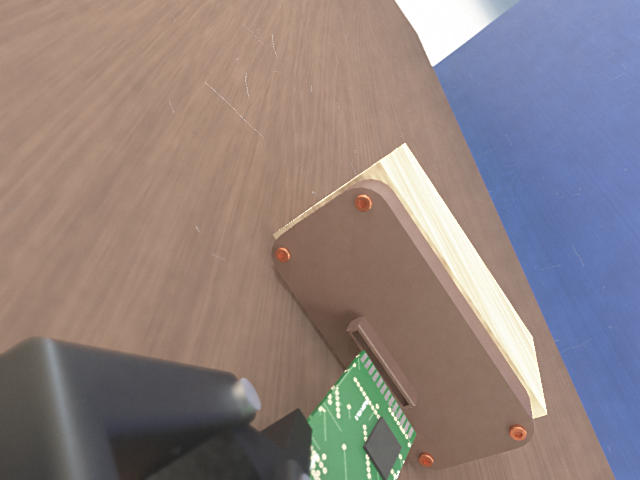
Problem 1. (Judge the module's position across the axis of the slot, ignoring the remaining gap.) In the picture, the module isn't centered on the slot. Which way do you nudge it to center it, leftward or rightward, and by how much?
Leftward, 4 mm
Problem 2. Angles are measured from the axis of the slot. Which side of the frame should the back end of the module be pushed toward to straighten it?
Right
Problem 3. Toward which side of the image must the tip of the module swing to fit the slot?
Left
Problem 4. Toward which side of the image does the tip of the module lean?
Right
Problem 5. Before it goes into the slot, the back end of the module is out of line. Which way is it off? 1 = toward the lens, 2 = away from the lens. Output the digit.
2
